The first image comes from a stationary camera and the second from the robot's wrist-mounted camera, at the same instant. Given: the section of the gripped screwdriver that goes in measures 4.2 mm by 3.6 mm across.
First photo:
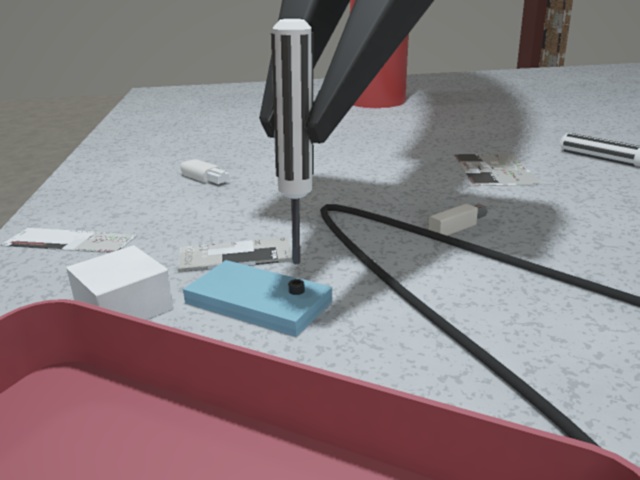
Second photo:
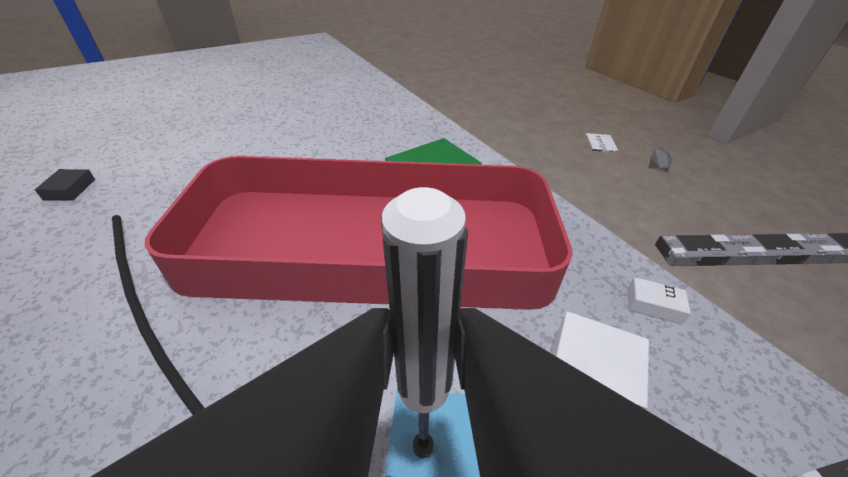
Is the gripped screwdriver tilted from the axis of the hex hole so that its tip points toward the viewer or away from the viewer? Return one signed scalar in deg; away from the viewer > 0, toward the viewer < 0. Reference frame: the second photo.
1
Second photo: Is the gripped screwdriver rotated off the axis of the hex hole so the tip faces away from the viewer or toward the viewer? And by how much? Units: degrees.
Away, 1°
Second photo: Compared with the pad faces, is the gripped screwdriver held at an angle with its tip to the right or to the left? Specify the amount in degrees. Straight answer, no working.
0°
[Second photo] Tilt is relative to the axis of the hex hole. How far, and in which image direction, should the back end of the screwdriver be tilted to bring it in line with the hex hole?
2° to the right
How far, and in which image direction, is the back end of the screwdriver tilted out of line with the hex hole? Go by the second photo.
2° to the left
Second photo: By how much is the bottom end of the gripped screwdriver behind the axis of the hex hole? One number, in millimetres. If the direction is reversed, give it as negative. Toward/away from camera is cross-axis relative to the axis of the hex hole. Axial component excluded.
-1
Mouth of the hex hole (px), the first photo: (296, 282)
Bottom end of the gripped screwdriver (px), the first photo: (296, 263)
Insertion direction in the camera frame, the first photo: [0.03, 0.91, 0.42]
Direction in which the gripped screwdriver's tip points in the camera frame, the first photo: [0.00, 0.91, 0.42]
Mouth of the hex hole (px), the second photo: (423, 442)
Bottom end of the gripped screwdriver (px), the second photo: (423, 435)
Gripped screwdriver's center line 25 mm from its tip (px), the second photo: (423, 408)
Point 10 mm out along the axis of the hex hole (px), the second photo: (423, 433)
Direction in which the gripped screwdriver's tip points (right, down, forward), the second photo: [0.00, 0.73, 0.68]
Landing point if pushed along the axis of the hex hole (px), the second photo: (423, 445)
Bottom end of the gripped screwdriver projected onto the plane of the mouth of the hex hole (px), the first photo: (297, 281)
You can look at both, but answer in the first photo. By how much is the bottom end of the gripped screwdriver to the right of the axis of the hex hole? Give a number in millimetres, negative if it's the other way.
1
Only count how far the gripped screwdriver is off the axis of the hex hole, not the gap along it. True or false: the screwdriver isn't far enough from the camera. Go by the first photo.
False
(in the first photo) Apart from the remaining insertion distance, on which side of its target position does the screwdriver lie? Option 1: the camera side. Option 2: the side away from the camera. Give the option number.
2
